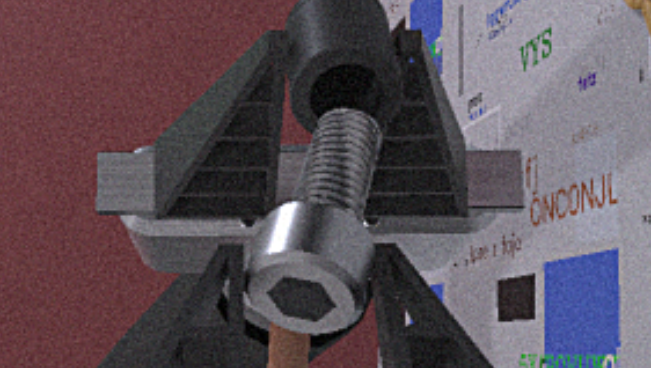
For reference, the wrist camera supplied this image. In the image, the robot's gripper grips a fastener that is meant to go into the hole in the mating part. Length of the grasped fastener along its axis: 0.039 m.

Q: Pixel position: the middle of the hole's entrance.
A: (346, 96)

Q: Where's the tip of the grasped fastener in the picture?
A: (348, 133)

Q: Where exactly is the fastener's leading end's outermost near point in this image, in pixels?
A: (344, 106)

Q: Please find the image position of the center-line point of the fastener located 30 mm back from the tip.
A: (313, 255)

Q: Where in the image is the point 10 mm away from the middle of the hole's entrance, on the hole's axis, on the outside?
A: (351, 128)

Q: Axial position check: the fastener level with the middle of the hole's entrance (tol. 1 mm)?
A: no

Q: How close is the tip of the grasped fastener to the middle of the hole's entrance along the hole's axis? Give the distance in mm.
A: 7.0 mm

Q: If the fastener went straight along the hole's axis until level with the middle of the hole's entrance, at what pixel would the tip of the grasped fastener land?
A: (345, 110)

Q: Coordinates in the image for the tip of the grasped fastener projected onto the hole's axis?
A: (349, 118)

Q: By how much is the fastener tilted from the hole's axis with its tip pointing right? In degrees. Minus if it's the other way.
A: +16

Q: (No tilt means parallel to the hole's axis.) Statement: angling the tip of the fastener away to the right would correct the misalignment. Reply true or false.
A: false

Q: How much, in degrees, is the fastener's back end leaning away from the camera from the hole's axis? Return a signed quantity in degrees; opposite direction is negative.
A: +2

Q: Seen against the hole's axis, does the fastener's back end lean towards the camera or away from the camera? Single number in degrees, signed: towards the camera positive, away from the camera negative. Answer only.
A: -2

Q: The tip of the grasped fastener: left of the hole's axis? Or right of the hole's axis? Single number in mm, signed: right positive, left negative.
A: -0.6

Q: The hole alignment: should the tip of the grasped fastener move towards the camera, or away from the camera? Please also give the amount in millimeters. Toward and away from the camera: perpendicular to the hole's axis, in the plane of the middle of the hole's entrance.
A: towards, 2.9 mm
